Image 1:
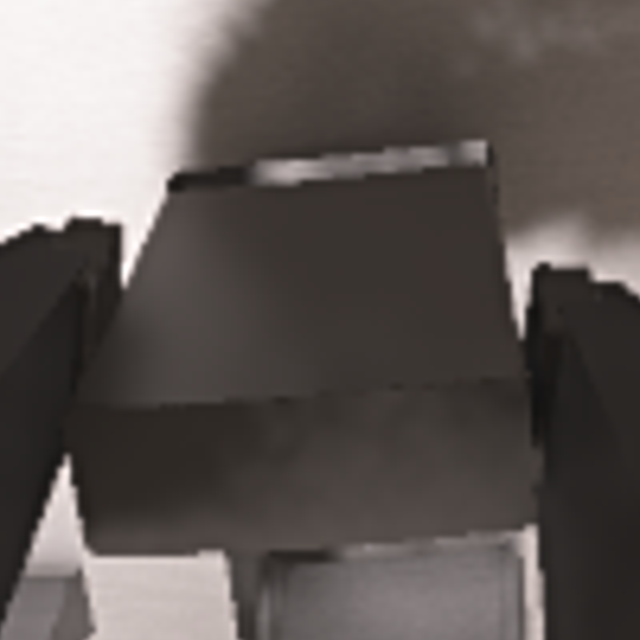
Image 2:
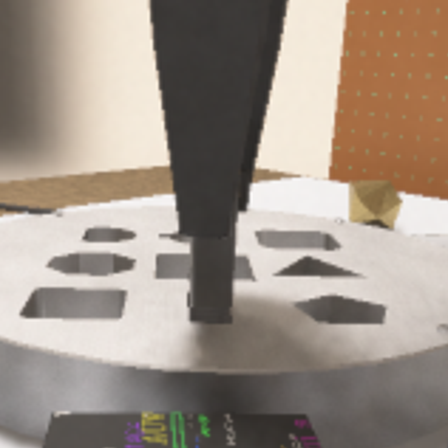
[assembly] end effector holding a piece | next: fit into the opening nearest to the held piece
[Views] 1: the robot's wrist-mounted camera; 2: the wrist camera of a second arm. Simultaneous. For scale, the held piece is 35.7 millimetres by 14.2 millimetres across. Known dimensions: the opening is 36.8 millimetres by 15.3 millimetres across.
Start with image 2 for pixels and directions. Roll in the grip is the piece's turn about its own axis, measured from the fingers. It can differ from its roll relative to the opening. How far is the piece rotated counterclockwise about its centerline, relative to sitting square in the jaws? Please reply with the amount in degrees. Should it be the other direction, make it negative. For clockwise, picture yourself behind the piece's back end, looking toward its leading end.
12
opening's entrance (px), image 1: [335, 220]
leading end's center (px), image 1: [331, 238]
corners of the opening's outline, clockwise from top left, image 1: [164, 172], [493, 138], [504, 264], [181, 294]
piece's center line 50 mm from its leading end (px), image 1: [301, 463]
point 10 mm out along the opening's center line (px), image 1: [331, 253]
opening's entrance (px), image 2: [208, 306]
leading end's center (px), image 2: [209, 291]
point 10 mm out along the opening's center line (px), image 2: [210, 279]
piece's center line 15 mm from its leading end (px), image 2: [211, 251]
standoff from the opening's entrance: 5.5 mm
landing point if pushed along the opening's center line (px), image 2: [208, 306]
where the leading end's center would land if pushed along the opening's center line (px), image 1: [333, 221]
